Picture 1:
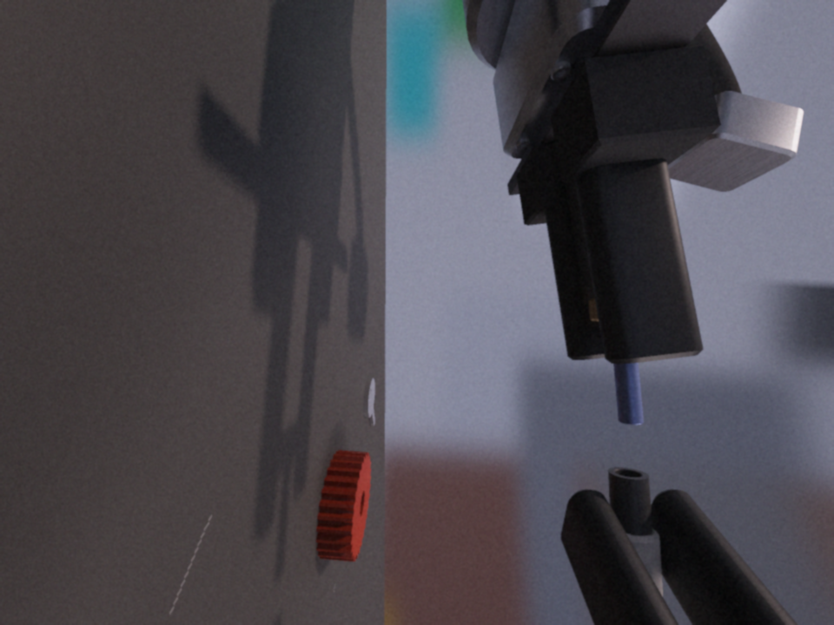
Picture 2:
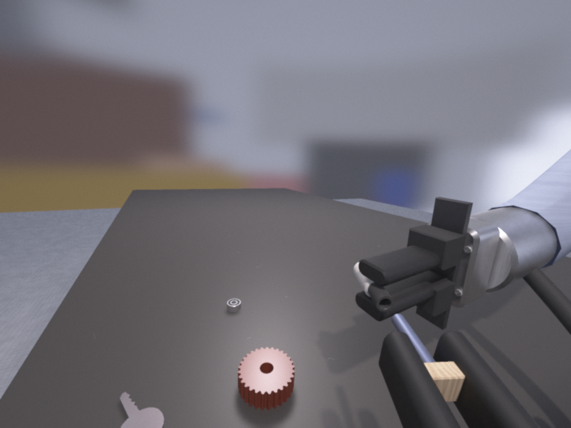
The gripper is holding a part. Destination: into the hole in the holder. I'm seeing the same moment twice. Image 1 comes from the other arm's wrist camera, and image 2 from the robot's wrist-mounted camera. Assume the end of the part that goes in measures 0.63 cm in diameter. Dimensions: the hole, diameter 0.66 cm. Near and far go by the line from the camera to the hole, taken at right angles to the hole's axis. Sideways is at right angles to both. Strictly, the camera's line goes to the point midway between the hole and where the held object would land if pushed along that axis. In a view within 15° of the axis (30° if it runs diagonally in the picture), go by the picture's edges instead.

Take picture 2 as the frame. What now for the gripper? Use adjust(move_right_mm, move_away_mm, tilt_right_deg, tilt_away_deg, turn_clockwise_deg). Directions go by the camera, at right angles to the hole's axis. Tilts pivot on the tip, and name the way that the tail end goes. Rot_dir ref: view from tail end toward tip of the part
adjust(-0.9, 1.3, 0, -4, 0)
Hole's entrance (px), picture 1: [628, 473]
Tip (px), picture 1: [630, 422]
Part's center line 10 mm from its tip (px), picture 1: [627, 387]
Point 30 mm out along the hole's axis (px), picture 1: [622, 366]
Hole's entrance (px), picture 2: [385, 303]
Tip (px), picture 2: [397, 318]
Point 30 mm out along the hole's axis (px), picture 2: [412, 345]
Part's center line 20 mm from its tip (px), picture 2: [419, 352]
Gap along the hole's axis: 14.1 mm
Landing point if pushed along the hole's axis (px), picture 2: [385, 301]
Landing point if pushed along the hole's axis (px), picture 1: [633, 473]
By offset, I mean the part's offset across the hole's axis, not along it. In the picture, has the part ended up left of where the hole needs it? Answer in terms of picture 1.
No
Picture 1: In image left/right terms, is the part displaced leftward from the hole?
No
